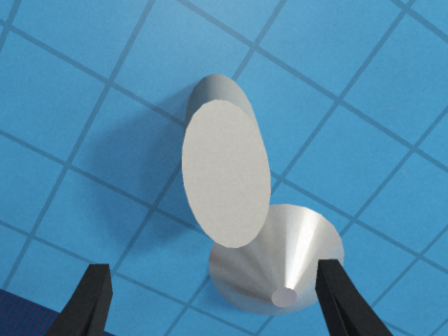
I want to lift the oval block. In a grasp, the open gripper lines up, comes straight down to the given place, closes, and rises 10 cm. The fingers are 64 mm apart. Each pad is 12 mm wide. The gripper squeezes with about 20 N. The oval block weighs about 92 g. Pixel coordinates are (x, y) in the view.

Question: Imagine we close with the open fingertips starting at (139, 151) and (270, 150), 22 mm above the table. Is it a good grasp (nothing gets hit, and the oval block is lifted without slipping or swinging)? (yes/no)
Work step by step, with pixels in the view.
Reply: Way in: clear.
The fingers overlap it by 22 mm from their tips.
Width at the pads: 40 mm
Once gripped, the pads press on it head-on.
Weight: about 92 g
Center of mass: (224, 160), 5 mm horizontally from the middle of where it's gripped
The pads can hold that.
Answer: yes
